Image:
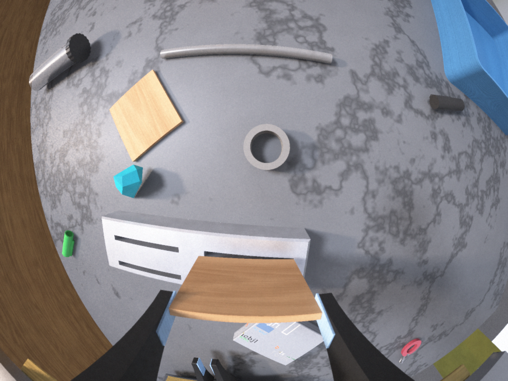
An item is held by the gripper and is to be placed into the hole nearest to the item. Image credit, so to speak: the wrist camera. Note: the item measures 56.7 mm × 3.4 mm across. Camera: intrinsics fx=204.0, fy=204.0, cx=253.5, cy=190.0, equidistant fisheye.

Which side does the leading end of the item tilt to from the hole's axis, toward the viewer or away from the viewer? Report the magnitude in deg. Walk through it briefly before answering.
If it were straight, the item would be seen about 28° from end-on
It's seen about 25° from end-on
Its rear end leans 28 - 25 = 3° toward the viewer, so its leading end points away from the viewer
=> 3 degrees away
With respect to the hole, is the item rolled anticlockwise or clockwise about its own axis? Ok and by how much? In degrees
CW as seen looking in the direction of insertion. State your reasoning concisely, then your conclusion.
Across its leading end, its midline runs from (198, 258) to (293, 261)
Matched to the hole, that would run from (198, 257) to (293, 262)
So it's rolled about 1° anticlockwise
=> 1 degree anticlockwise
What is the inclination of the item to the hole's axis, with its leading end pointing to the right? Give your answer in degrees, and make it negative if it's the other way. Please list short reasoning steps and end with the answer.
Leading end at (246, 261)
50 mm back along its center line: (245, 315)
If it were straight, that would be at (233, 319)
The difference has a component of 11.0 px to the right
At about 2.71 px/mm, that's 11.0 / 2.71 = 4.1 mm
Its rear end leans asin(4.1 / 50) = 5° that way, so its leading end points to the left
=> -5
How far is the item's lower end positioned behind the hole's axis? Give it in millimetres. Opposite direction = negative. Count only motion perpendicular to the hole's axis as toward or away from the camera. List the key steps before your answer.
Leading end at (246, 261), hole at (248, 258)
Gap along the axis ≈ 8.2 mm
Pushed straight in, it lands at (247, 255)
Its miss has a component of 2.9 px toward the viewer
Scale that way ≈ 1.4 px/mm
Offset = 2.9 / 1.4 = 2.1 mm
=> -2.1
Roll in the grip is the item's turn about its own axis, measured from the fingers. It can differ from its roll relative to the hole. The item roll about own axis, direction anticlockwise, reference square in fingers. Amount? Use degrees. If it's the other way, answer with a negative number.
-1
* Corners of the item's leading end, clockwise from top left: (198, 255), (293, 259), (293, 264), (198, 260)
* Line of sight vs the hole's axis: 27 degrees
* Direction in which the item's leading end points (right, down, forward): [-0.03, -0.08, 1.00]
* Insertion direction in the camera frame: [0.06, -0.13, 0.99]
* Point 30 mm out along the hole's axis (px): (242, 284)
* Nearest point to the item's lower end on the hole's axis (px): (246, 264)
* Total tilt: 6 degrees
